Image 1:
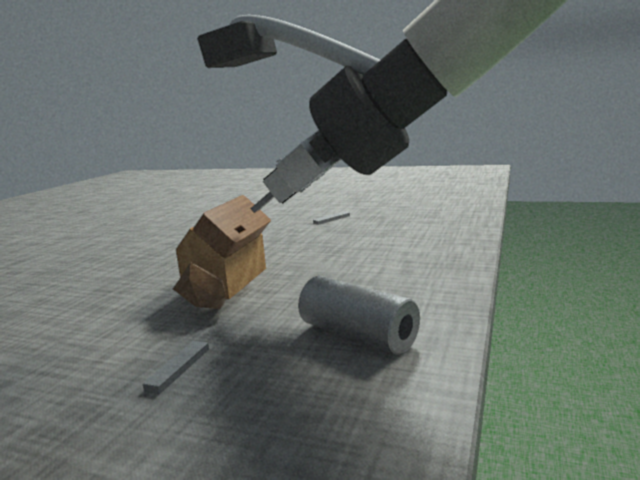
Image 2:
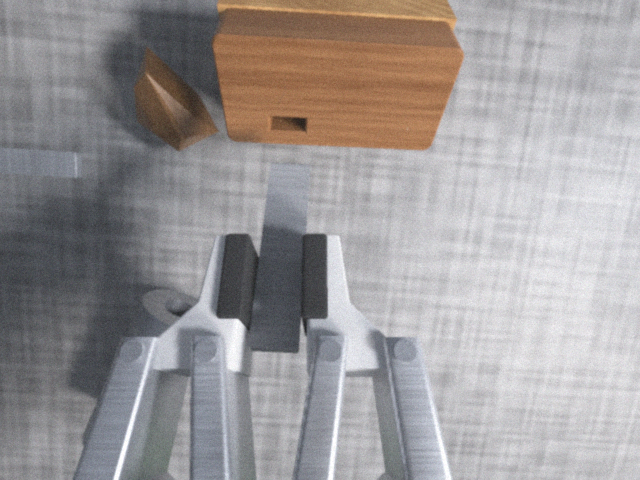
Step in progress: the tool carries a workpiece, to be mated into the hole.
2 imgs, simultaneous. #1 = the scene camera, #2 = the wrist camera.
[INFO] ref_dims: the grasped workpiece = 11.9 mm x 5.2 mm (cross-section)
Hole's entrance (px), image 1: (240, 229)
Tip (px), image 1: (254, 209)
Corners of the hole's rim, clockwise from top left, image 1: (234, 229), (241, 225), (245, 229), (239, 233)
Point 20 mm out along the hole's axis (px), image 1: (252, 212)
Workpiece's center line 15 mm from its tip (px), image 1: (266, 198)
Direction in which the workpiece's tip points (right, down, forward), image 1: [-0.71, 0.54, 0.45]
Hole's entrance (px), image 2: (287, 125)
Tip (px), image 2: (290, 167)
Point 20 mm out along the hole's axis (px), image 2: (284, 164)
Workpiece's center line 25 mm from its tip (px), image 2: (284, 240)
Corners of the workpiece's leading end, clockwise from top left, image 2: (272, 162), (308, 164), (308, 173), (273, 170)
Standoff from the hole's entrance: 22 mm
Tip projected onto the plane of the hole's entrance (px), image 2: (294, 123)
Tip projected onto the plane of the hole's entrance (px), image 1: (240, 227)

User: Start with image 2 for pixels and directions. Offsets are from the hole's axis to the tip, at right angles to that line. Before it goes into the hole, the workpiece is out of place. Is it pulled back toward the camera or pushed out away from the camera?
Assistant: Pulled back

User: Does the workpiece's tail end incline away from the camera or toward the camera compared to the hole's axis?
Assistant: Away

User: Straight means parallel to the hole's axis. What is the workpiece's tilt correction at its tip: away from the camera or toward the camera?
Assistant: The tip needs 11° away from the camera.

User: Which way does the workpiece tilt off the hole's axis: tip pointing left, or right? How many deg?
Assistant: 1° right

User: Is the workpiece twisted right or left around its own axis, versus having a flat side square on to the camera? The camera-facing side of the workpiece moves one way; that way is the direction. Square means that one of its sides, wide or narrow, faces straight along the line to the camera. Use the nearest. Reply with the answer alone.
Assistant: Left

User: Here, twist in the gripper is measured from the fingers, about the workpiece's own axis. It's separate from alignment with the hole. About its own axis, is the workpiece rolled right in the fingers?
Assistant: Yes

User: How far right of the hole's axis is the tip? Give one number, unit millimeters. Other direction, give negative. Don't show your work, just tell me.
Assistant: 2

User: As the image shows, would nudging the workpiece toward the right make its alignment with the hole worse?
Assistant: Yes
